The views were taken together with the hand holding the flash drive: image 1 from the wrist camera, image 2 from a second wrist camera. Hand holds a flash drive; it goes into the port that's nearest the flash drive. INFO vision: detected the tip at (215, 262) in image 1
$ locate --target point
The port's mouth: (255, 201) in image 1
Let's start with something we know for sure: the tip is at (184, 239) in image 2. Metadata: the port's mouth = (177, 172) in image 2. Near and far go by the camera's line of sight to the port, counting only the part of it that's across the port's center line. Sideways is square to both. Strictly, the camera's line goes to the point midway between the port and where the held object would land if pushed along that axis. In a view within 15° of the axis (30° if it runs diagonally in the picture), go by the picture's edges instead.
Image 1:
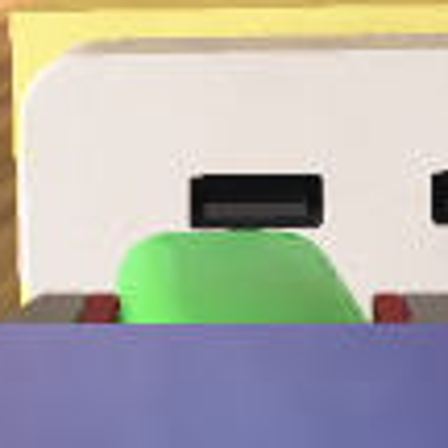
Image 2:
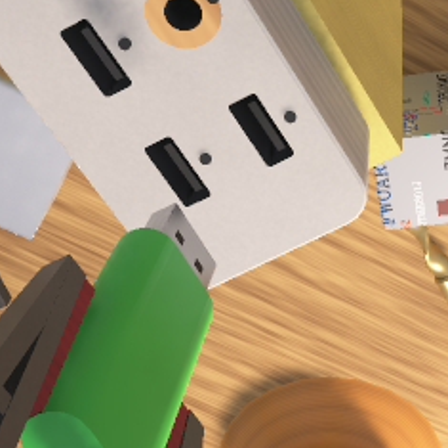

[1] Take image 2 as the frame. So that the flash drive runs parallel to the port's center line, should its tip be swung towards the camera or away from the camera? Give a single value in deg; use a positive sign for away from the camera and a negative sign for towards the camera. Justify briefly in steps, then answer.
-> Tip at (184, 239)
30 mm back along its center line: (131, 353)
If it were straight, that would be at (143, 366)
The difference has a component of 8.8 px towards the camera
At about 6.31 px/mm, that's 8.8 / 6.31 = 1.4 mm
Its back end leans asin(1.4 / 30) = 3° that way, so its tip points away from the camera
So: -3

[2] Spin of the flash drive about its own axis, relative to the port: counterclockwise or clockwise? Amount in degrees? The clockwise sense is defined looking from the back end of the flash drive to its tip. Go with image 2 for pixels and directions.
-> clockwise, 1 degree

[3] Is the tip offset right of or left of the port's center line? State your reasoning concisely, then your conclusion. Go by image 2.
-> Tip at (184, 239), port at (177, 172)
Gap along the axis ≈ 18.0 mm
Pushed straight in, it lands at (203, 181)
Its miss has a component of 27.4 px right
Scale that way ≈ 6.15 px/mm
Offset = 27.4 / 6.15 = 4.5 mm
So: right

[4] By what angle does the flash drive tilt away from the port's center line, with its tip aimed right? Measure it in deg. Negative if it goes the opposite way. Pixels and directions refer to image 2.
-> 4
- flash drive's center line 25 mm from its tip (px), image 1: (233, 313)
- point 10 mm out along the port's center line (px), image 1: (255, 216)
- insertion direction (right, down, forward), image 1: [0.00, -0.16, 0.99]
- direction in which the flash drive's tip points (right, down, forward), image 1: [-0.08, -0.16, 0.98]
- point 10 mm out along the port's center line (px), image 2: (166, 203)
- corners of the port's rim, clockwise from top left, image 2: (142, 148), (169, 135), (212, 195), (185, 208)
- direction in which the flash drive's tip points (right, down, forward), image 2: [0.01, -0.38, 0.92]
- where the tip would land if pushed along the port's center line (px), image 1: (220, 232)
